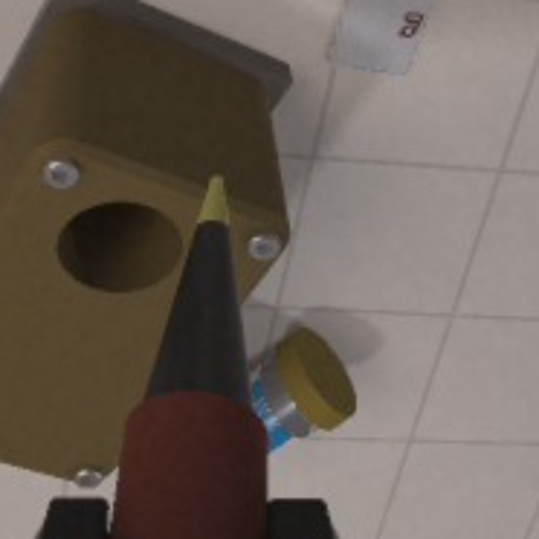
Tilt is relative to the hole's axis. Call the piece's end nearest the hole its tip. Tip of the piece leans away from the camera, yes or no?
No
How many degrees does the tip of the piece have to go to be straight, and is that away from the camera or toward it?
4°, away from the camera
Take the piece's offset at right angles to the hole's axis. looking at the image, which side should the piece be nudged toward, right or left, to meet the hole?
left
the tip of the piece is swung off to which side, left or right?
right
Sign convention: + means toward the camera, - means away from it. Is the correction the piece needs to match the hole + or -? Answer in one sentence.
The correction is -.
